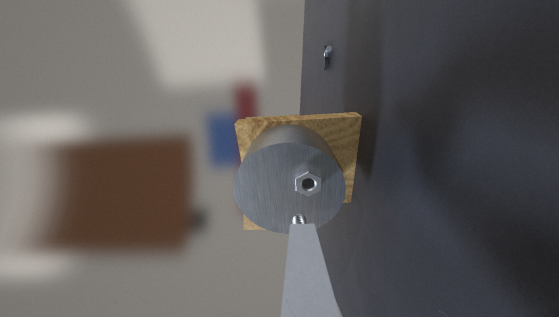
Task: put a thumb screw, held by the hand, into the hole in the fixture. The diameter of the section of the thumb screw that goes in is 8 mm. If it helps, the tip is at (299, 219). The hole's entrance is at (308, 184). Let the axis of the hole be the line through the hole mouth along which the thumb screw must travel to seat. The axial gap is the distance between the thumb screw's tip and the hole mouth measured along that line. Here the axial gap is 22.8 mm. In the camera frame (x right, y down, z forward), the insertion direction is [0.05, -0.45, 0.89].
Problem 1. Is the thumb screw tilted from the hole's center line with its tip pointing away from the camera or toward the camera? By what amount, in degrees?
Can't tell exactly from this view: somewhere between 20.0° toward and 13.0° away. I'd look again from closer, or from another side.
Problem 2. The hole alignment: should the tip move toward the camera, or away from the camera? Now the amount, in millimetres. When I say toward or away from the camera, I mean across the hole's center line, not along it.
toward, 7.1 mm
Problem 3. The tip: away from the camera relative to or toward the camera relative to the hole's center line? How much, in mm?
away, 7.1 mm
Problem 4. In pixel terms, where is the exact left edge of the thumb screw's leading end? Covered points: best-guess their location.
(292, 219)
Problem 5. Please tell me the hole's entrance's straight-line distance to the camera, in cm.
12.6 cm
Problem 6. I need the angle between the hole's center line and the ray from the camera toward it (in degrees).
35.3°
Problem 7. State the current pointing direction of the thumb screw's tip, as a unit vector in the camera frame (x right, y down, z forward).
[0.05, -0.38, 0.93]
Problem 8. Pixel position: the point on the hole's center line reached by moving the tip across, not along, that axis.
(312, 208)
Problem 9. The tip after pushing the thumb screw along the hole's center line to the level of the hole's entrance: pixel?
(297, 194)
